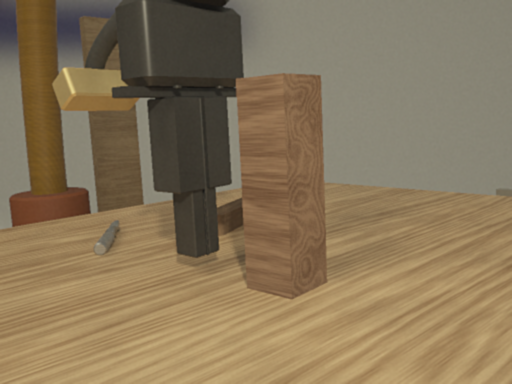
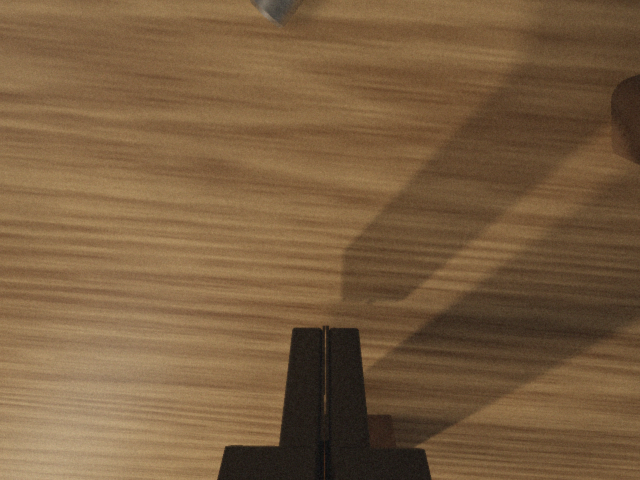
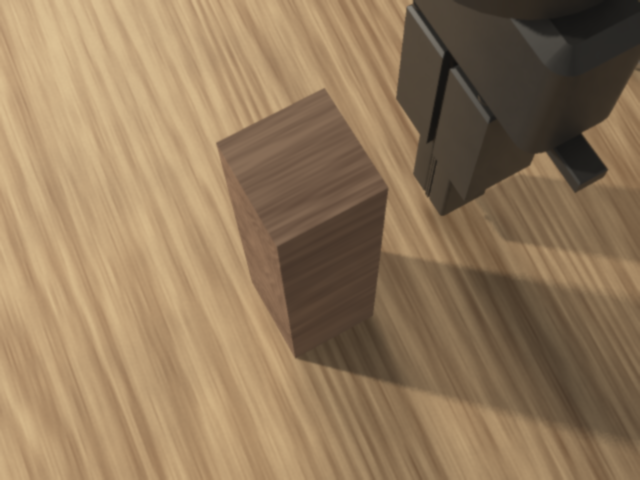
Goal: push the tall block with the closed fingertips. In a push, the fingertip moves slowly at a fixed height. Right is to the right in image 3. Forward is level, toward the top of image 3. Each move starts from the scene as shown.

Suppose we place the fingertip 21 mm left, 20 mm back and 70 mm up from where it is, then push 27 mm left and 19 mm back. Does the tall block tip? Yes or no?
Yes

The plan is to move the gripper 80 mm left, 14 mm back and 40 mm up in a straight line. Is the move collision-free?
No
